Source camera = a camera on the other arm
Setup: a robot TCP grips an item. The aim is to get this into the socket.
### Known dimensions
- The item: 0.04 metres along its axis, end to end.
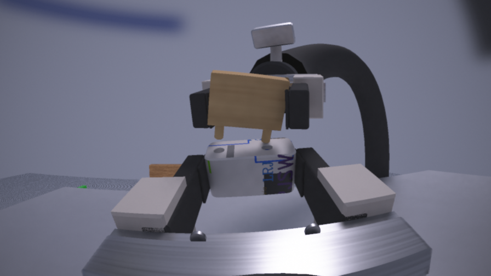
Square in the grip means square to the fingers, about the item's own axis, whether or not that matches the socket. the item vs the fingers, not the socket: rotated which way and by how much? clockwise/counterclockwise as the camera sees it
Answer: counterclockwise, 18.4°
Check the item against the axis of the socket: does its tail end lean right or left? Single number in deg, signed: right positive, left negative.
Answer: 10.5
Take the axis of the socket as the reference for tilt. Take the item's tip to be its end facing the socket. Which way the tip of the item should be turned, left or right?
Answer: It should be turned to the right.
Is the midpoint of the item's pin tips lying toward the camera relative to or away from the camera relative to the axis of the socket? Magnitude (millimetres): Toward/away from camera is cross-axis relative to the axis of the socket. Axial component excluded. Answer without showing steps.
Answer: away, 6 mm
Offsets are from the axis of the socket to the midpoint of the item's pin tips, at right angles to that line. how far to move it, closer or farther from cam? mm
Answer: closer, 6 mm
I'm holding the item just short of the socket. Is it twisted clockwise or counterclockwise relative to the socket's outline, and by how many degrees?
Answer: Counterclockwise, 3.2 degrees.
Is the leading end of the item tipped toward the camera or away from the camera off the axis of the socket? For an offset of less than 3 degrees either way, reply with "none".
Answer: none
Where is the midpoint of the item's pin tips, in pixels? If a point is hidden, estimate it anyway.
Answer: (242, 139)
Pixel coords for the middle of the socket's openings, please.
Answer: (242, 148)
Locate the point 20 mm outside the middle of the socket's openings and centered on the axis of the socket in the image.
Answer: (240, 116)
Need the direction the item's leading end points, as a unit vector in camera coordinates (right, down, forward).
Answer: [-0.12, 0.90, 0.42]
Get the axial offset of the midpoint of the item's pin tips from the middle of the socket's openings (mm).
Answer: 3 mm
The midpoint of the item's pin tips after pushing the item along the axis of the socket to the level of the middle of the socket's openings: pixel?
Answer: (242, 144)
